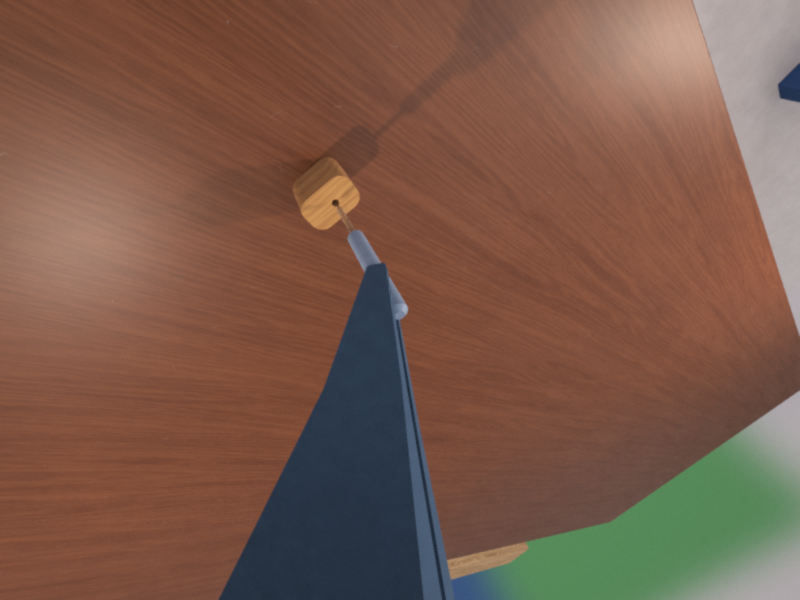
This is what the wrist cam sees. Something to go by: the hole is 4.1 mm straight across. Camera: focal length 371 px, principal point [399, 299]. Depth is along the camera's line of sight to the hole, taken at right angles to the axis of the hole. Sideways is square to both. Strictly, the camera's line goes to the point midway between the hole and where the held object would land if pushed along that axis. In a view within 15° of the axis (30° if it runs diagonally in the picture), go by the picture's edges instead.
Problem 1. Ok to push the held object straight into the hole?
Yes. It's lined up and straight, so push it straight in.
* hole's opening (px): [335, 203]
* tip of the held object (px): [337, 205]
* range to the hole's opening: 20.3 cm
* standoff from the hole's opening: 4 mm
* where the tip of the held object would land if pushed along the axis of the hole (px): [336, 202]
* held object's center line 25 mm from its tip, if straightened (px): [350, 228]
